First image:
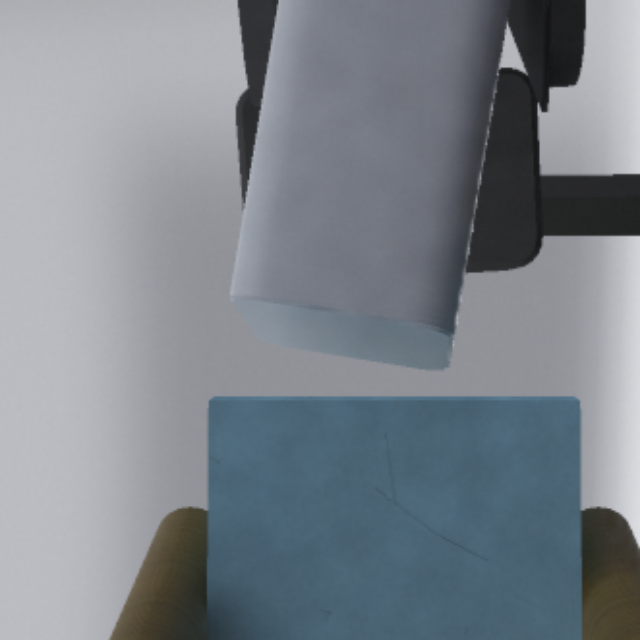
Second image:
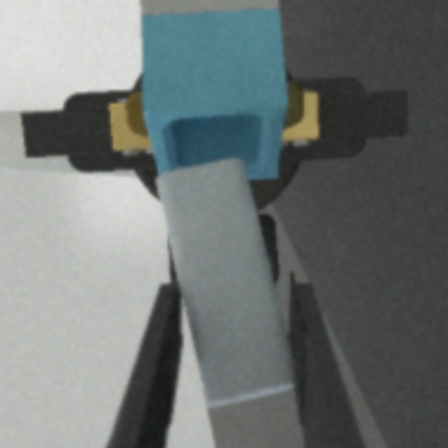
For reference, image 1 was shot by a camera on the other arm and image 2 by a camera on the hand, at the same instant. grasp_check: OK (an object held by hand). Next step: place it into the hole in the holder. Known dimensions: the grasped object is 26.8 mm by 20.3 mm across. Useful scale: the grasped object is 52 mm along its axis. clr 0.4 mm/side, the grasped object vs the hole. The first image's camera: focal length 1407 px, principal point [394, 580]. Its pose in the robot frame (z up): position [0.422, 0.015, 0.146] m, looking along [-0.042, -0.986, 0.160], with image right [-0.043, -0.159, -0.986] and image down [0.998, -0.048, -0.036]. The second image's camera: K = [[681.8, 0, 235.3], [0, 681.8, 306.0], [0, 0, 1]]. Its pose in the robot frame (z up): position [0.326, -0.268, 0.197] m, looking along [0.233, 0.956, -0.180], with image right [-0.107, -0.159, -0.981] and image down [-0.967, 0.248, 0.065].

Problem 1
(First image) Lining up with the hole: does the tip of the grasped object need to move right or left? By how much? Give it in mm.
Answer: 5 mm right

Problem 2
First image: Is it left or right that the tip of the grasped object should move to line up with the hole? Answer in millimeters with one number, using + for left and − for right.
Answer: -5

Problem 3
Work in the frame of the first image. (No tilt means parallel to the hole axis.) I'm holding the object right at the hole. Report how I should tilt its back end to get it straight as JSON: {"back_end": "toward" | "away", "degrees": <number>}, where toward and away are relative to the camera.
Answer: {"back_end": "away", "degrees": 4}

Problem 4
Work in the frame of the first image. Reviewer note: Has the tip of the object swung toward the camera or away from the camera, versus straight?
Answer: The tip has swung 4° away from the camera.

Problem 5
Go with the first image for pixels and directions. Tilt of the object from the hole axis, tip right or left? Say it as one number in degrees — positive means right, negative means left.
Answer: -9

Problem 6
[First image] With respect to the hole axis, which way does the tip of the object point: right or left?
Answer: Left
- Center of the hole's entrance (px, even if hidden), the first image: [394, 430]
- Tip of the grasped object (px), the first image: [346, 338]
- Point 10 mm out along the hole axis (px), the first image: [394, 328]
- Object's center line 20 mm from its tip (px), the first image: [381, 132]
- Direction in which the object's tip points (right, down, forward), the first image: [-0.17, 0.99, 0.01]
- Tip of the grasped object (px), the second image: [201, 186]
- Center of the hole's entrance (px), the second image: [217, 149]
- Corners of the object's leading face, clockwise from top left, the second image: [154, 174], [244, 155], [240, 196], [164, 213]
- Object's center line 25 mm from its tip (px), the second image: [224, 285]
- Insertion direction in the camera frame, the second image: [-0.06, -0.97, 0.24]
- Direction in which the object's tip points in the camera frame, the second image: [-0.23, -0.96, 0.17]
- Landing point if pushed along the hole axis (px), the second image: [199, 153]
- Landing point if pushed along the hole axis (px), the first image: [346, 428]
